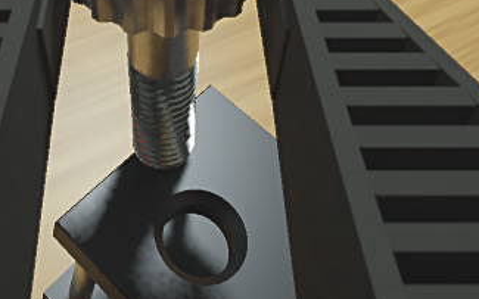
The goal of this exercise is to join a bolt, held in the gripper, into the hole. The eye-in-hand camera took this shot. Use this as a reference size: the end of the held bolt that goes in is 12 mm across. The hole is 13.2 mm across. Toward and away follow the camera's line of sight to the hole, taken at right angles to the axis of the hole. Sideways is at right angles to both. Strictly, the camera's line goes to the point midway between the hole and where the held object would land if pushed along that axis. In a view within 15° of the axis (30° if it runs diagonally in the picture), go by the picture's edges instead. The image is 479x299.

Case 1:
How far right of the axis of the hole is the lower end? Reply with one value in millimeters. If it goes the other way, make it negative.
-13.1

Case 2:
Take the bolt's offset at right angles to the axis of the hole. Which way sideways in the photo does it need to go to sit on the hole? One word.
right

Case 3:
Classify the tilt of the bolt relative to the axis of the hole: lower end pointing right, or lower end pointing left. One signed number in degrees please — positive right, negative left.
10.2

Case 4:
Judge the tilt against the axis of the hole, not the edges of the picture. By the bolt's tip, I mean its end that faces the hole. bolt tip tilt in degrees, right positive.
10.2

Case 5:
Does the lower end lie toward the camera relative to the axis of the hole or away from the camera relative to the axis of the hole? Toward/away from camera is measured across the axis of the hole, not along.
Away

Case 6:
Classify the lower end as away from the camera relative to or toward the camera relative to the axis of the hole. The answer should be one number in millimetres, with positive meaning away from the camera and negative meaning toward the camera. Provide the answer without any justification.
12.6

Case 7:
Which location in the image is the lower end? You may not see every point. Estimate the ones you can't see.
(163, 143)

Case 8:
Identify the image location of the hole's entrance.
(201, 234)

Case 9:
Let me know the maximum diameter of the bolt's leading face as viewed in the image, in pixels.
59 px

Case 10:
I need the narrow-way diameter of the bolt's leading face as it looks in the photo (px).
52 px

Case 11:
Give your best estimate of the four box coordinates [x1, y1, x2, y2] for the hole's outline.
[165, 199, 237, 272]

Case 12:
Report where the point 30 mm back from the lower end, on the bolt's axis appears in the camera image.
(163, 43)

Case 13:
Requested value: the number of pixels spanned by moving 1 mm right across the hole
5.8

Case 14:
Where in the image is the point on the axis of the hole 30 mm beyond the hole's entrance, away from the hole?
(249, 146)

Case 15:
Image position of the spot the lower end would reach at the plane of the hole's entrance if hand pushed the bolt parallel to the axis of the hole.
(162, 146)

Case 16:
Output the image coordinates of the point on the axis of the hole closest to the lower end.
(202, 231)

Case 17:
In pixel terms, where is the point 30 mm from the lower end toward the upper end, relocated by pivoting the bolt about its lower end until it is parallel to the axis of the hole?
(198, 46)
